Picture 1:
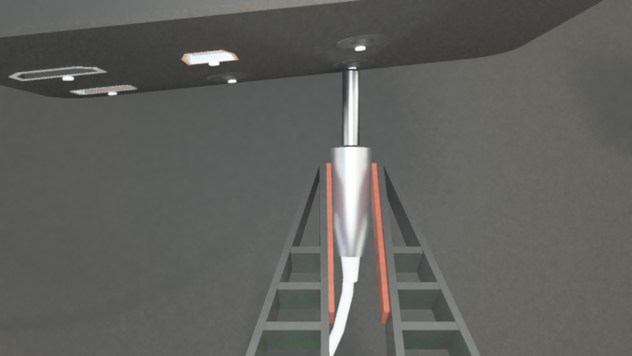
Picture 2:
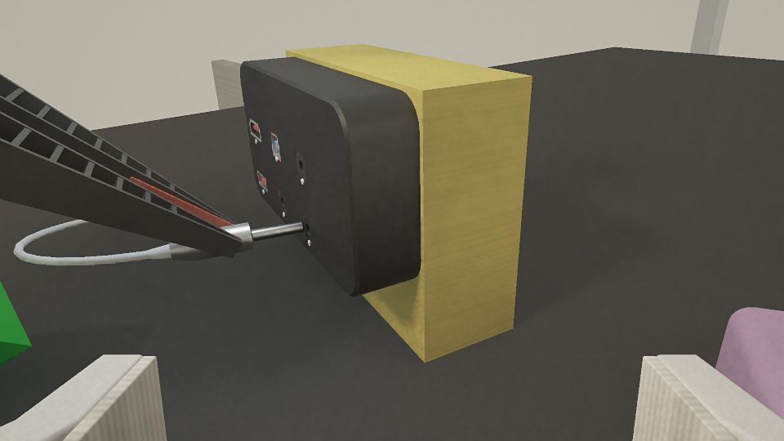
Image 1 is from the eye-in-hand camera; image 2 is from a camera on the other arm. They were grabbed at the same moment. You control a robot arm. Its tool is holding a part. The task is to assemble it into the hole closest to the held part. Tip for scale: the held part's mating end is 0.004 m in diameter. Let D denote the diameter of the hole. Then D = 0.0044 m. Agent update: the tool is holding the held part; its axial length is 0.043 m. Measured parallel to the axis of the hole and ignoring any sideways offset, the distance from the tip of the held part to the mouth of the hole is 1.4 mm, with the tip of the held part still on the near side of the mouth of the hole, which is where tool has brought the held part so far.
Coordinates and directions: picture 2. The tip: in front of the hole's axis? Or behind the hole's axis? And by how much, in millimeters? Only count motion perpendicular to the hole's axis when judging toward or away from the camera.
0 mm
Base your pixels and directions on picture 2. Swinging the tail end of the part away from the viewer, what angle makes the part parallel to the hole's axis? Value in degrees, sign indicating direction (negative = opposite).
-5
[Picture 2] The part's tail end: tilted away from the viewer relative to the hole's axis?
Yes
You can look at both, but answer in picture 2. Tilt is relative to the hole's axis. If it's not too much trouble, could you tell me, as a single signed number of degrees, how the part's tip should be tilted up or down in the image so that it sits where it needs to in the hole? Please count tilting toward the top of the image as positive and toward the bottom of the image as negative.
+3°
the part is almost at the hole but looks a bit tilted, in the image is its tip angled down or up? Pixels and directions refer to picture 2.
its tip is angled down.
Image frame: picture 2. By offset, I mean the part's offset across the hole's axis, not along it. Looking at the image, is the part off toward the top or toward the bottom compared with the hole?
It's off toward the top of the image.
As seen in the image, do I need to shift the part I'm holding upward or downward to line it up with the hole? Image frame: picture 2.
downward
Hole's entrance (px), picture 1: (353, 64)
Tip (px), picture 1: (350, 69)
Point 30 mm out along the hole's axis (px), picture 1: (366, 192)
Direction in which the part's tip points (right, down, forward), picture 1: [0.00, -1.00, -0.03]
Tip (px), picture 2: (303, 226)
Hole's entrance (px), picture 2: (308, 229)
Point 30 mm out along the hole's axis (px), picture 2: (220, 250)
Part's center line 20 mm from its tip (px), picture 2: (244, 237)
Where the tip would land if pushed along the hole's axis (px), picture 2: (307, 225)
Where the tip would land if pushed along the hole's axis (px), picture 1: (350, 63)
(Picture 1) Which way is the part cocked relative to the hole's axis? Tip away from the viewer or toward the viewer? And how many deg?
1 deg away
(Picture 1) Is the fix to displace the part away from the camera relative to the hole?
Yes
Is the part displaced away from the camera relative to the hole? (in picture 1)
No
